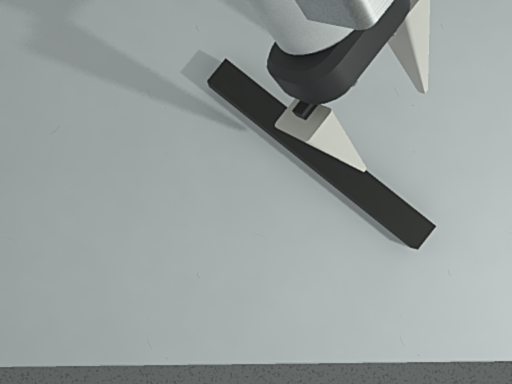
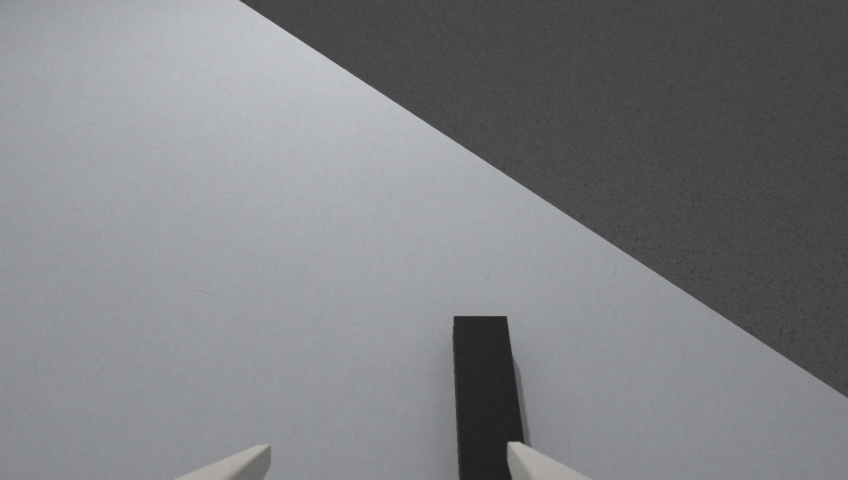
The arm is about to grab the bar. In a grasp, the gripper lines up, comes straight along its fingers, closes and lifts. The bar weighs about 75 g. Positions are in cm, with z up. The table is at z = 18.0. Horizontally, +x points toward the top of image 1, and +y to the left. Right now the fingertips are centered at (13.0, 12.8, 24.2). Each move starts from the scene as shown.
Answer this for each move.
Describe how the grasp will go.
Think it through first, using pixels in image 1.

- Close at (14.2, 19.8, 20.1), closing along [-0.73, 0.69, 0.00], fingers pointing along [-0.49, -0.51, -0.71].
Open fingertips: (257, 154) and (315, 94)
Their height above the table: 2.1 cm
Way in: clear.
Between the pads: nothing. They close 0.4 cm to the side of it.
Answer: The fingers miss it, and close on air.

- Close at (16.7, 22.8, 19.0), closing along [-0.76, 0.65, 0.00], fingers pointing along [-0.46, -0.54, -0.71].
Open fingertips: (222, 127) and (275, 66)
Their height above the table: 1.0 cm
Way in: clear.
The fingers overlap it by 1.3 cm from their tips.
Width at the pads: 2.3 cm
Once gripped, the pads press on it head-on.
Weight: about 75 g
Center of mass: (319, 154)
The pads can hold that.
Answer: It's held firmly, and lifts cleanly.

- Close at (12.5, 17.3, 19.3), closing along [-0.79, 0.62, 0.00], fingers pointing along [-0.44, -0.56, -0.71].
Open fingertips: (292, 178) and (342, 115)
Their height above the table: 1.3 cm
Way in: clear.
The fingers overlap it by 0.8 cm from their tips.
Width at the pads: 2.3 cm
Once gripped, the pads press on it head-on.
Weight: about 75 g
Center of mass: (319, 154)
The pads can hold that.
Answer: It's held firmly, and lifts cleanly.

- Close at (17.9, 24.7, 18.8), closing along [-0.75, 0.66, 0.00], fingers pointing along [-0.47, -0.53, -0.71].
Open fingertips: (199, 111) and (252, 52)
Their height above the table: 0.8 cm
Way in: clear.
The fingers overlap it by 1.4 cm from their tips.
Width at the pads: 2.3 cm
Once gripped, the pads press on it head-on.
Weight: about 75 g
Center of mass: (319, 154)
The pads can hold that.
Answer: It's held firmly, and lifts cleanly.

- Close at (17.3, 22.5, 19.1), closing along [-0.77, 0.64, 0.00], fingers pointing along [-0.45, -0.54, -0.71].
Open fingertips: (226, 118) and (277, 57)
Their height above the table: 1.1 cm
Way in: clear.
The fingers overlap it by 1.2 cm from their tips.
Width at the pads: 2.3 cm
Once gripped, the pads press on it head-on.
Weight: about 75 g
Center of mass: (319, 154)
The pads can hold that.
Answer: It's held firmly, and lifts cleanly.
